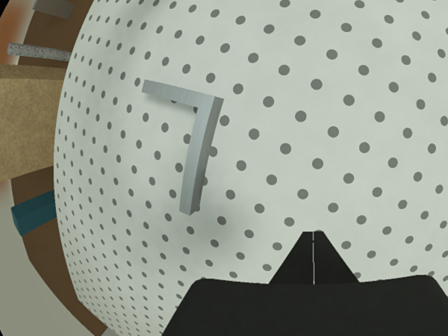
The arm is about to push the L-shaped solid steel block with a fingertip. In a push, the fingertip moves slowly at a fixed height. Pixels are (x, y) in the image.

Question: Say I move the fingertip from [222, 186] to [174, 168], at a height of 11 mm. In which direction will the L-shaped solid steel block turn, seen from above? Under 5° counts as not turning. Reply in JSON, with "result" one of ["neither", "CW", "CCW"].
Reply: {"result": "CW"}
